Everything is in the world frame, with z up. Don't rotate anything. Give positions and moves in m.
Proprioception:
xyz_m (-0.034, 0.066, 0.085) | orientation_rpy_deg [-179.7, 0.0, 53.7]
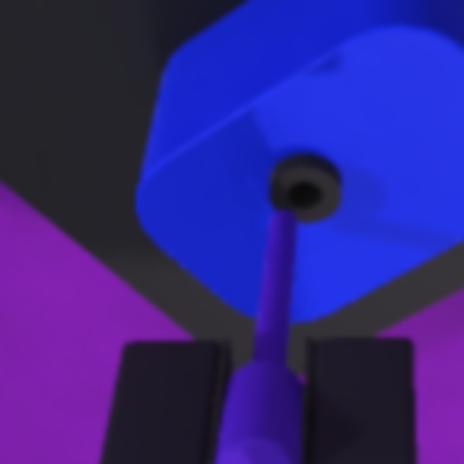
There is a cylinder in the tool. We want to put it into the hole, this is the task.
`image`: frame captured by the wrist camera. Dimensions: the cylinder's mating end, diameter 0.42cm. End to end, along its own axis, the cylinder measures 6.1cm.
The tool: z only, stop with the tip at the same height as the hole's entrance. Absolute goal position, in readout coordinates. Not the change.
(-0.034, 0.066, 0.084)
